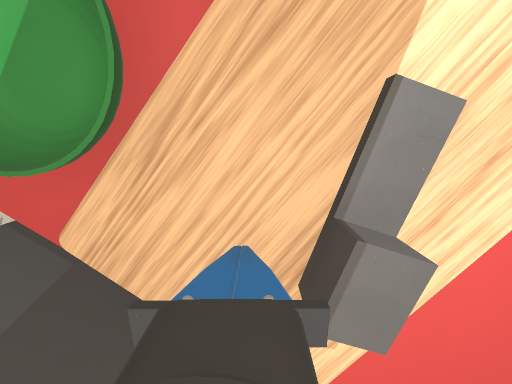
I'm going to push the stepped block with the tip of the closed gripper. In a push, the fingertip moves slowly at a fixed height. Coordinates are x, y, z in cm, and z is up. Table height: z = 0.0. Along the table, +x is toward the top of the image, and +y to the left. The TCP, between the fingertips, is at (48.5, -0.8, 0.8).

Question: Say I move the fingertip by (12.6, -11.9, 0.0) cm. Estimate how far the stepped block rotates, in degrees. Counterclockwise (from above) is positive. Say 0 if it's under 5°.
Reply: -8

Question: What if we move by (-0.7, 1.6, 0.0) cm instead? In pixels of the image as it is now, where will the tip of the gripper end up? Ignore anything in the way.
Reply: (221, 256)

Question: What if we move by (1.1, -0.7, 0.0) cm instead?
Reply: (249, 235)
